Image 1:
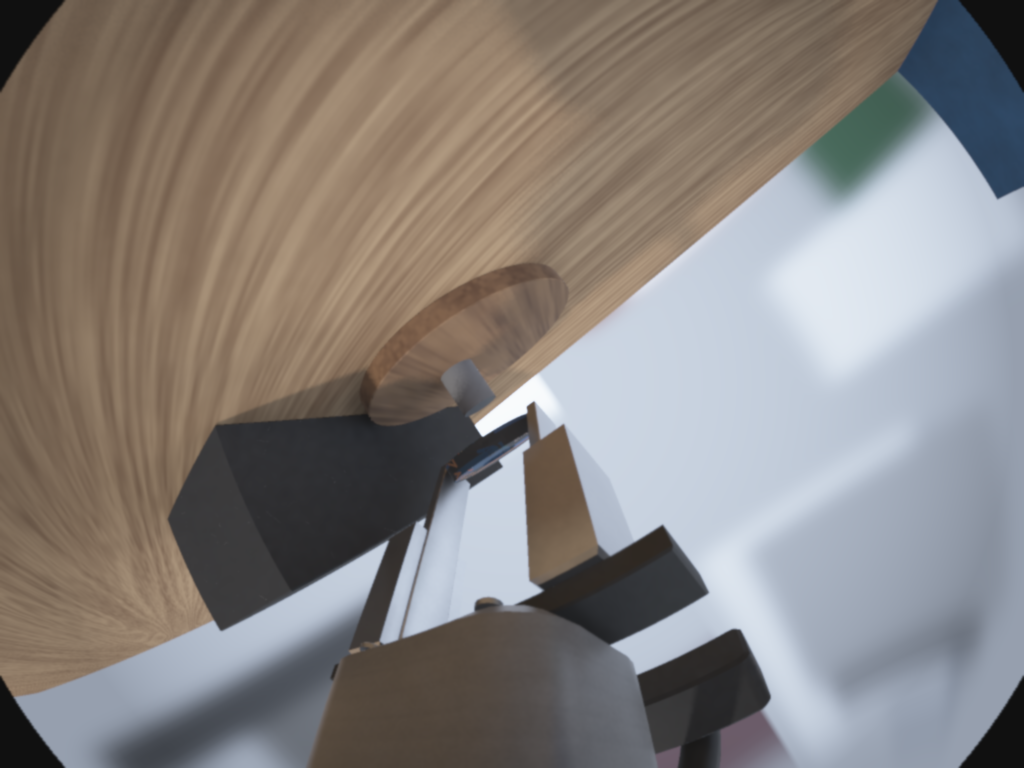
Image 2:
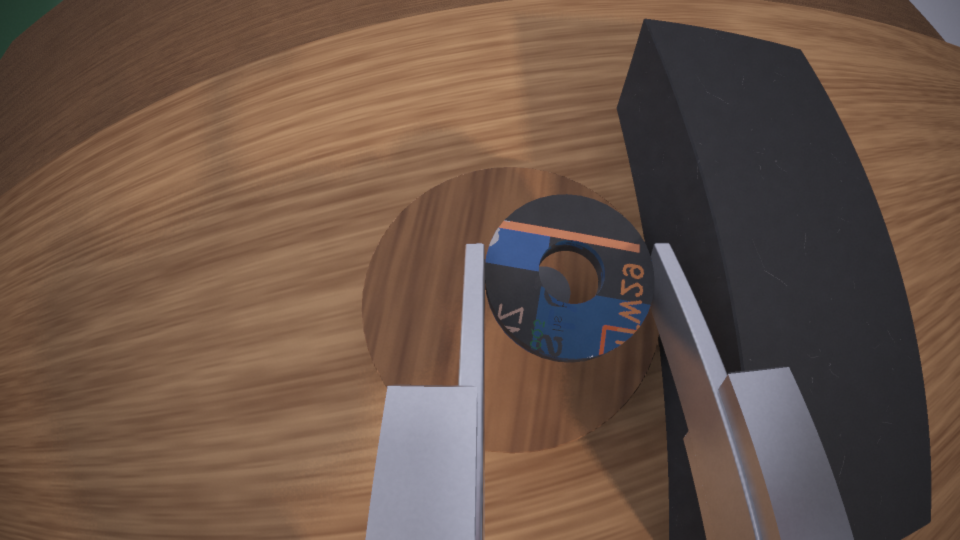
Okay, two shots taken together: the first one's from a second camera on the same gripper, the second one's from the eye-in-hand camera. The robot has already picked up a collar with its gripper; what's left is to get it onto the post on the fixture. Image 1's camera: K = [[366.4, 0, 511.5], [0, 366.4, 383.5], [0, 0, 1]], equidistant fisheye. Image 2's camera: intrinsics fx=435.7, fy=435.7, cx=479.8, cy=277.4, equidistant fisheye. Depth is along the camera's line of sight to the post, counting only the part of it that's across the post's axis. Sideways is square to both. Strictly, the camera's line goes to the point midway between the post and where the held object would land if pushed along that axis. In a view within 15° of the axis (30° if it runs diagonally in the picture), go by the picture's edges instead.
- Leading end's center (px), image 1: (489, 441)
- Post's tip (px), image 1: (480, 406)
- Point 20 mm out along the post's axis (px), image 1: (507, 445)
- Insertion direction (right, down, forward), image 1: [-0.56, -0.81, 0.18]
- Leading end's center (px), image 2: (567, 280)
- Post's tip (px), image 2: (543, 291)
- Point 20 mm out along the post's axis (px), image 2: (552, 264)
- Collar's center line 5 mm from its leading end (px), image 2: (570, 274)
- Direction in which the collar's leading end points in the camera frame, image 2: [0.02, 0.32, 0.95]
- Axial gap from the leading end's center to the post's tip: 14.3 mm
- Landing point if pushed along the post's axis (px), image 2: (559, 298)
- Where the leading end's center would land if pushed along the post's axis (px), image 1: (470, 412)
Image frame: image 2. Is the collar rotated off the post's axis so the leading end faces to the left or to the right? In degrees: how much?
Left, 1.3°
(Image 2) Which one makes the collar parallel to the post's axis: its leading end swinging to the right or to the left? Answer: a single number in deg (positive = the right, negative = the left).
1.3
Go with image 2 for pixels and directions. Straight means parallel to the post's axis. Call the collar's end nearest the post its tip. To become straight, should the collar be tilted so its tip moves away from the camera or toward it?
It should be tilted so its tip moves toward the camera.
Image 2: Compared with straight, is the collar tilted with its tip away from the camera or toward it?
It's tilted with its tip away from the camera.
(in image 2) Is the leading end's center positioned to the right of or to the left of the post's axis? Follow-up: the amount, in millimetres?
Right, 5.0 mm
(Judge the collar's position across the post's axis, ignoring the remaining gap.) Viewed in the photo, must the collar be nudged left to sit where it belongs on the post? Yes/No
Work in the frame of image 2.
Yes
